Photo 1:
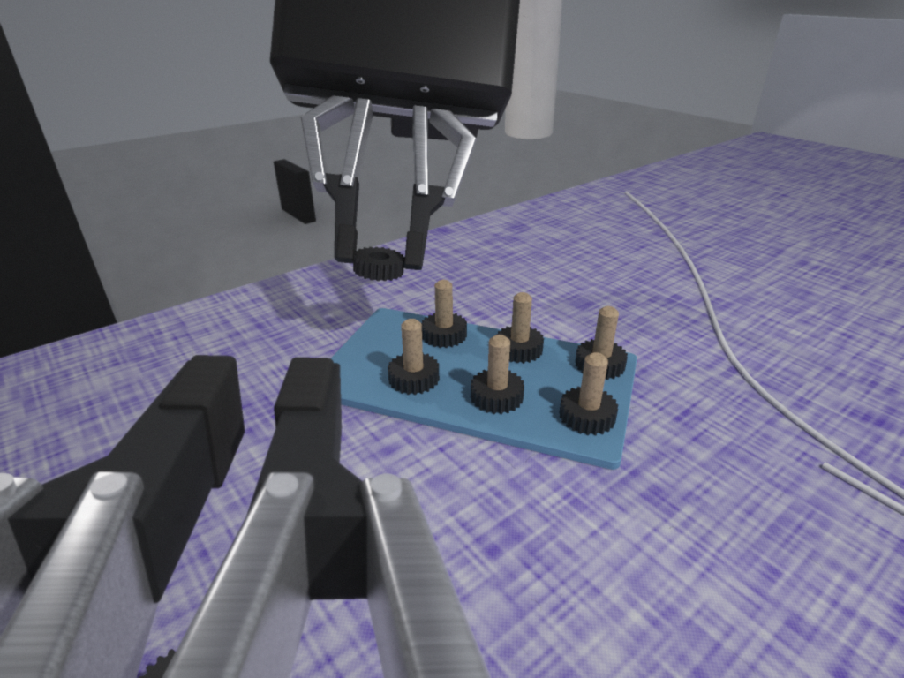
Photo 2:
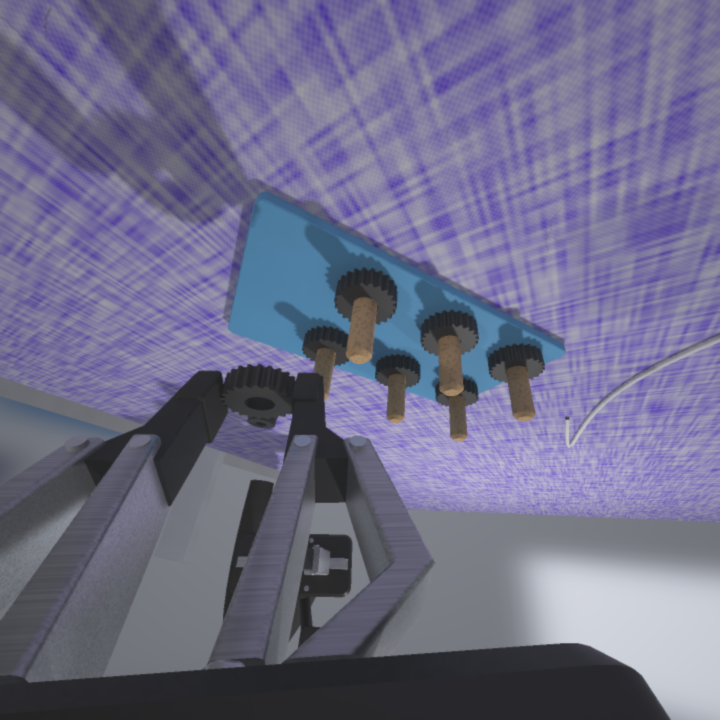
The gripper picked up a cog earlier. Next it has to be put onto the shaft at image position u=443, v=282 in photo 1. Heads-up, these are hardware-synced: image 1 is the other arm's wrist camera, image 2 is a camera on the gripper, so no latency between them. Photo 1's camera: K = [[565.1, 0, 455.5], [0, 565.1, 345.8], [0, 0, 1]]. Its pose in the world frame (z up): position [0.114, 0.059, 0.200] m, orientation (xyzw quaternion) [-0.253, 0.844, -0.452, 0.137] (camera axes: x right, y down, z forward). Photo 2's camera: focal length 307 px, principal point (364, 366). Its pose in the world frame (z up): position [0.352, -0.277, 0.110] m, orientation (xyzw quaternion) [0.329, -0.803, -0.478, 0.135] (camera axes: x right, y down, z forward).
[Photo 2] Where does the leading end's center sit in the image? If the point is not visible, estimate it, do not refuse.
(263, 383)

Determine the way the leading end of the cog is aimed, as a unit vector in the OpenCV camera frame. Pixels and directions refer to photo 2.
[-0.04, -0.83, 0.55]

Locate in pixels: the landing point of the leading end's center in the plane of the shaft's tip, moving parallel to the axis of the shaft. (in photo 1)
(380, 290)

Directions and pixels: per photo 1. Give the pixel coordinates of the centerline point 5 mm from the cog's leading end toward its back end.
(379, 262)

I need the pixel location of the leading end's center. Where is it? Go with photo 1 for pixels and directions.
(378, 271)

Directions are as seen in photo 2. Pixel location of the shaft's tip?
(358, 359)

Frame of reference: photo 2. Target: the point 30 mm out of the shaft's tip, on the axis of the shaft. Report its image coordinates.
(349, 429)

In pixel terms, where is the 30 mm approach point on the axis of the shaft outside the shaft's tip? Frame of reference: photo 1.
(442, 235)

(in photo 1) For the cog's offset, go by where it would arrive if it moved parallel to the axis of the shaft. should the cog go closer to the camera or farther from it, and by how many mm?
farther from the camera, 7 mm

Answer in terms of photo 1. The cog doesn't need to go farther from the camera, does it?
Yes, it does.

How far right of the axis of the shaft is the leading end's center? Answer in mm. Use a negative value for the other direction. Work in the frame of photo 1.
-38

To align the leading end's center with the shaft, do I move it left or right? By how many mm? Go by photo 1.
Right, 38 mm

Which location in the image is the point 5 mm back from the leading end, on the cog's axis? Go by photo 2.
(261, 394)

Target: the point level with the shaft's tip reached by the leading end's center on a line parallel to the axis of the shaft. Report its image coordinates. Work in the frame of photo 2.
(270, 358)

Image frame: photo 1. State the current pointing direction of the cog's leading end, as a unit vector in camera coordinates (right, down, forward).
[-0.12, 0.86, 0.49]

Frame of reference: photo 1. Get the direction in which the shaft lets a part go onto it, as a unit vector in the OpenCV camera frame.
[0.00, 0.83, 0.55]

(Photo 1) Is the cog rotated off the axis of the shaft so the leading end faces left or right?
Left

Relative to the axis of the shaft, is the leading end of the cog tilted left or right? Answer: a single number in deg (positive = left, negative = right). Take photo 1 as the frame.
8

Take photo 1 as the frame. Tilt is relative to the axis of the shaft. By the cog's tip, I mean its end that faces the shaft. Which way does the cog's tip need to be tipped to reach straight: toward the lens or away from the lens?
Away from the lens, by 3°.

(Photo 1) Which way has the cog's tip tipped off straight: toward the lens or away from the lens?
Toward the lens, by 3°.

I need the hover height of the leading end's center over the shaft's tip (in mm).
12 mm
